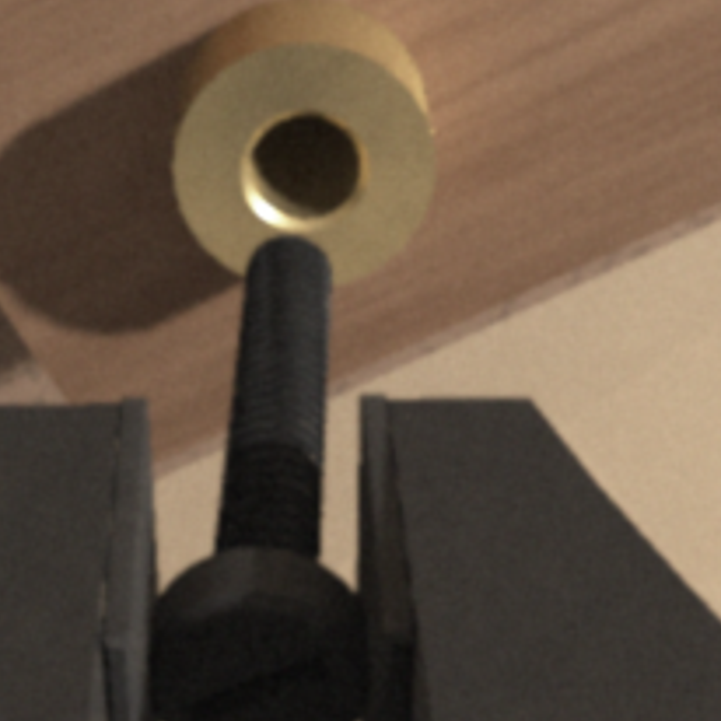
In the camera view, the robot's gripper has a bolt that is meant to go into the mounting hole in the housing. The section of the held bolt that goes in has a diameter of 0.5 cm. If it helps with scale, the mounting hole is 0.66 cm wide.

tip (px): (289, 271)
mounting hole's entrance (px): (305, 171)
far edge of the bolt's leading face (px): (291, 309)
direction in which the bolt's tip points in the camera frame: [0.03, -0.62, 0.78]
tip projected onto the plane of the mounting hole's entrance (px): (286, 216)
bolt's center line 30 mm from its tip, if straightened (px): (305, 586)
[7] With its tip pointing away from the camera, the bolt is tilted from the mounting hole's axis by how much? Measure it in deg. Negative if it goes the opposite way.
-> -1
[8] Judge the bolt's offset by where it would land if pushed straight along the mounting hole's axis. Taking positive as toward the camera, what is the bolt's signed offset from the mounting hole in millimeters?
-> -2.7 mm
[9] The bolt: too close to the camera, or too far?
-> Too far
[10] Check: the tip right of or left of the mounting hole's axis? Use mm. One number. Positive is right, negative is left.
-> -1.3
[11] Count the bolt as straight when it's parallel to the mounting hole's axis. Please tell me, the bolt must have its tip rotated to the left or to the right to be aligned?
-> To the left.
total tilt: 4 degrees
